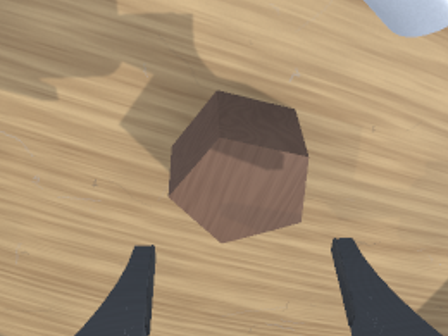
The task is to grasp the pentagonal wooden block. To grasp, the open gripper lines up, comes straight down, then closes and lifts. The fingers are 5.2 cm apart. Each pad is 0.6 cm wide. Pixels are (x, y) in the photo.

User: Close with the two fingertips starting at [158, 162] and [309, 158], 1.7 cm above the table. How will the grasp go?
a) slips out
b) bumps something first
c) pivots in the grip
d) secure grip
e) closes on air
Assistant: d
